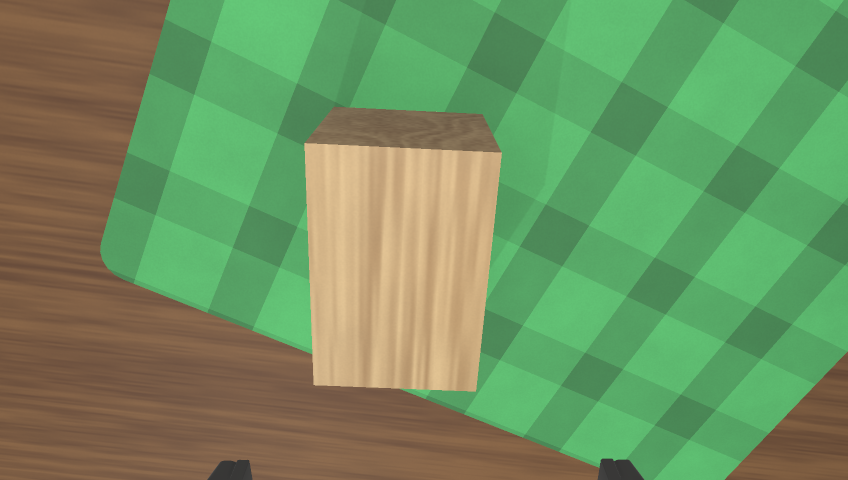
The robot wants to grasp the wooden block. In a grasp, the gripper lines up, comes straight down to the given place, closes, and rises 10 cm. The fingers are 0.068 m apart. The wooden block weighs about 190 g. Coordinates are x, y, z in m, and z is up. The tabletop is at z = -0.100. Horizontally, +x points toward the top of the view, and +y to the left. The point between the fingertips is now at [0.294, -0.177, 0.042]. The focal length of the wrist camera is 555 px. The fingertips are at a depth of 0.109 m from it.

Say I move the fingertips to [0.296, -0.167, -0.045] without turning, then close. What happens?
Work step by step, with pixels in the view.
Open fingertips: [295, 270] and [496, 269]
Their height above the table: 0.055 m
Way in: clear.
The fingers overlap it by 0.004 m from their tips.
Width at the pads: 0.059 m
Once gripped, the pads press on it head-on.
Weight: about 190 g
Center of mass: [402, 243], 0.002 m horizontally from the middle of where it's gripped
The pads can hold that.
Answer: It's held firmly, and lifts cleanly.

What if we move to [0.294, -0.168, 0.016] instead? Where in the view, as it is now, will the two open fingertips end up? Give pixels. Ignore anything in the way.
[248, 390] and [530, 389]
